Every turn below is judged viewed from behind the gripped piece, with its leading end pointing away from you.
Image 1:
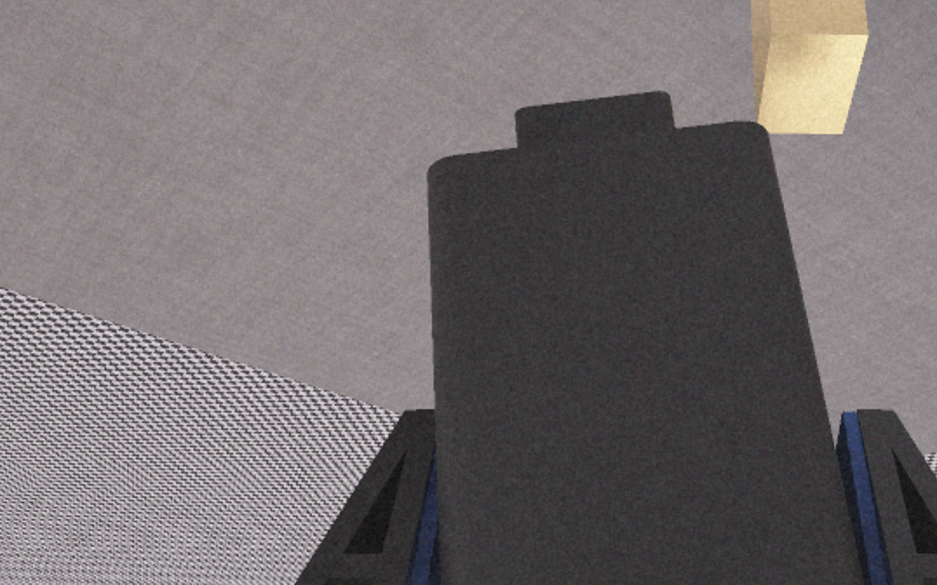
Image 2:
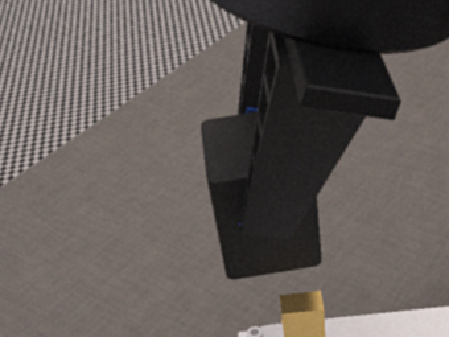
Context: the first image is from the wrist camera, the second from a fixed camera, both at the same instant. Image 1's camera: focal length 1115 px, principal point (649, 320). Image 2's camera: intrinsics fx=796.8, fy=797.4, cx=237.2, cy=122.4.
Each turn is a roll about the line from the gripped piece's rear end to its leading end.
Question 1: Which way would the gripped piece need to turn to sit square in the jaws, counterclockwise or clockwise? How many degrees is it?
clockwise, 2°

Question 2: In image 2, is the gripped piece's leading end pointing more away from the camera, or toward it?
away
